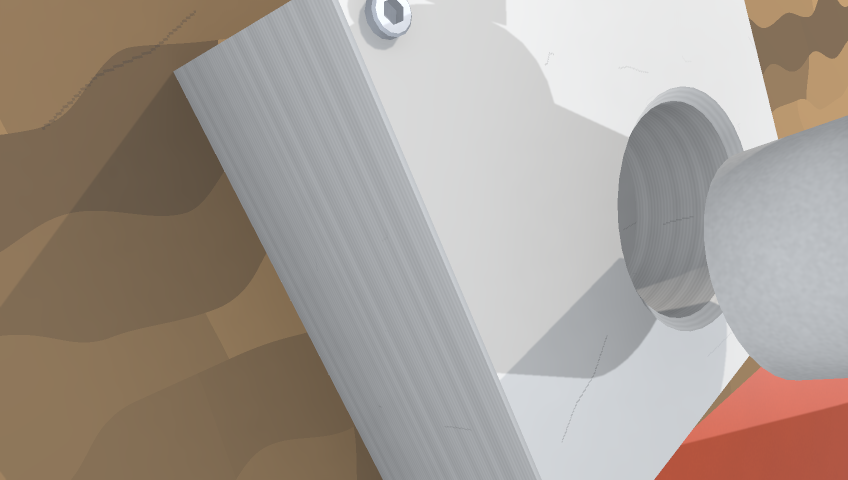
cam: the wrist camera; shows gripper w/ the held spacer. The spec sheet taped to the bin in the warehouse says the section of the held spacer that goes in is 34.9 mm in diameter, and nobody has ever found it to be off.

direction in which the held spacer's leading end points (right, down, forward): [-0.54, 0.21, 0.82]
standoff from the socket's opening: 13.3 mm
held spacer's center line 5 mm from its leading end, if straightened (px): (812,263)

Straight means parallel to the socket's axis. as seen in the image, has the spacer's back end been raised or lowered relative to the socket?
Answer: it's been raised.

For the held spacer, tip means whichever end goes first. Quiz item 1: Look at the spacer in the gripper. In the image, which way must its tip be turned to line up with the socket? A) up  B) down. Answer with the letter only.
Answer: A
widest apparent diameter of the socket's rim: 220 px
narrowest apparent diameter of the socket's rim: 121 px
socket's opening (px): (692,209)

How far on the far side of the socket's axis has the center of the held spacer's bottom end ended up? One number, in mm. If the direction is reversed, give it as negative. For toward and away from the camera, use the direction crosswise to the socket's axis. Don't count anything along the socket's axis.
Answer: 0.6

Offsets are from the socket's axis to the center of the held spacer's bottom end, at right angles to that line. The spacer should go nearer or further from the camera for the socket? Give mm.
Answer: Nearer, 0.6 mm.

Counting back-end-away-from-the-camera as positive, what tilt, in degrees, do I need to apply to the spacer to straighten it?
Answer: 4 degrees

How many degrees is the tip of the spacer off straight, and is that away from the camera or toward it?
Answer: 4°, away from the camera
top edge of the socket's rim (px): (692,99)
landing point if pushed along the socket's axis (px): (694,260)
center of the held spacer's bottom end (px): (777,262)
